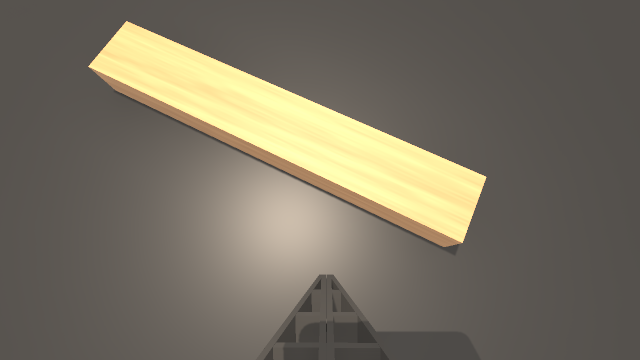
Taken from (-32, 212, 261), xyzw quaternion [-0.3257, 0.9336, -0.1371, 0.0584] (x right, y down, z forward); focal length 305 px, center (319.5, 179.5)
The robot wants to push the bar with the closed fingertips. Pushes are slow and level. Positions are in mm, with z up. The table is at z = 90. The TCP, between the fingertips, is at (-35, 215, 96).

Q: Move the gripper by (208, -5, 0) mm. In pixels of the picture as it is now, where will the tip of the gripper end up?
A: (80, 65)

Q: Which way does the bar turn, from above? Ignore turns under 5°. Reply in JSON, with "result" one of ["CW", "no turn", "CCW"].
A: {"result": "no turn"}

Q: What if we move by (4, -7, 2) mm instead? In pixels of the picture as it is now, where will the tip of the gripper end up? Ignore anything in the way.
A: (329, 266)

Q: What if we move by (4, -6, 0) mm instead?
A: (327, 267)

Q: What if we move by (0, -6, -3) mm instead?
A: (333, 273)

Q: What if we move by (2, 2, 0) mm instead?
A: (319, 282)

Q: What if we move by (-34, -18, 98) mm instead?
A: (522, 336)
